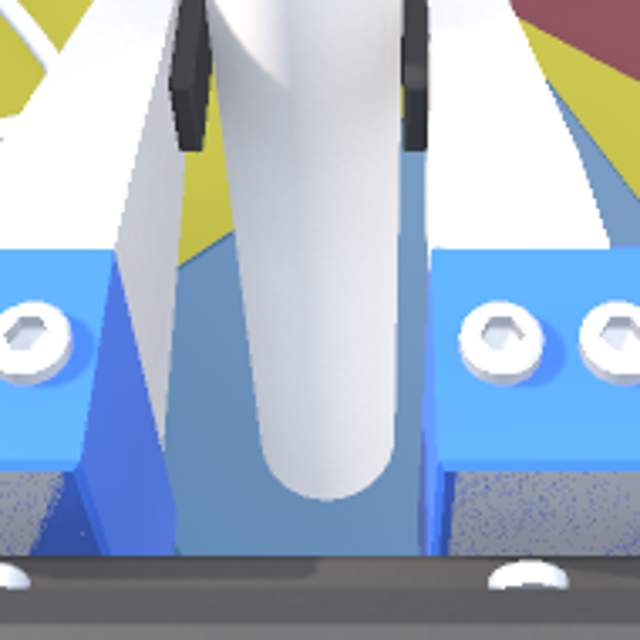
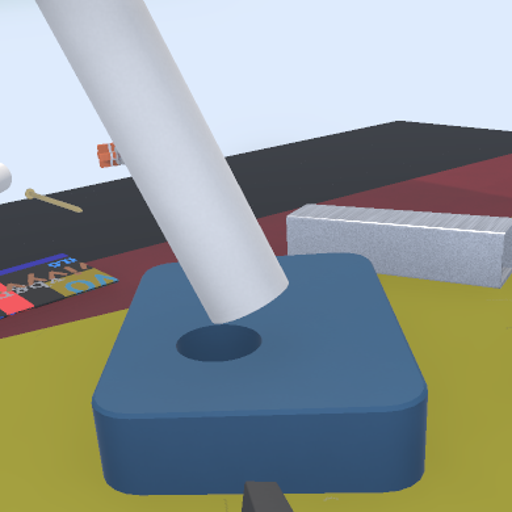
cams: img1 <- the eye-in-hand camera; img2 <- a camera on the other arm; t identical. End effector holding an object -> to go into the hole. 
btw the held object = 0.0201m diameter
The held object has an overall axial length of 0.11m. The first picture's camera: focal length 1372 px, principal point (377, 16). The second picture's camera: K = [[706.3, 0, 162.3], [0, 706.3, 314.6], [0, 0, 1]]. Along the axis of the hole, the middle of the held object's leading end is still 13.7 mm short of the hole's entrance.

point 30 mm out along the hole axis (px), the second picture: (209, 227)
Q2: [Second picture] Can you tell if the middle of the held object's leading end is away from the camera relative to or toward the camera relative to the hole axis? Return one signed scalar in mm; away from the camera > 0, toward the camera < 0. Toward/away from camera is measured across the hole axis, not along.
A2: -8
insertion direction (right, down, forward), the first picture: [-0.18, 0.37, 0.91]
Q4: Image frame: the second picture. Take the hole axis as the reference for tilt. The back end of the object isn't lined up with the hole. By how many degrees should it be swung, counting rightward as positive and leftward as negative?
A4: +23°
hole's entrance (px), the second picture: (218, 342)
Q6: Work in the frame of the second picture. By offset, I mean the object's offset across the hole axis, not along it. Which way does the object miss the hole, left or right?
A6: right
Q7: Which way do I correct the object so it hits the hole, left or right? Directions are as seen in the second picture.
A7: left
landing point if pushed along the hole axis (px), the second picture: (252, 353)
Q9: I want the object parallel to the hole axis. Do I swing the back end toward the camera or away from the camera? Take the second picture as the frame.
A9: toward
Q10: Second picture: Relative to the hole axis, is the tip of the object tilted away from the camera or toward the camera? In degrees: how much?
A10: toward, 7°
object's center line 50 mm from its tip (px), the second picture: (145, 105)
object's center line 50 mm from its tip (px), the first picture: (317, 244)
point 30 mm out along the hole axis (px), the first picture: (350, 344)
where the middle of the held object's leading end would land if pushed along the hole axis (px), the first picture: (315, 443)
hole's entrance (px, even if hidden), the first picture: (320, 373)
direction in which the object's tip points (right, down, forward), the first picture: [0.00, 0.70, 0.72]
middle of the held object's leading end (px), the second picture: (249, 301)
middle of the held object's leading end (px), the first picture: (327, 435)
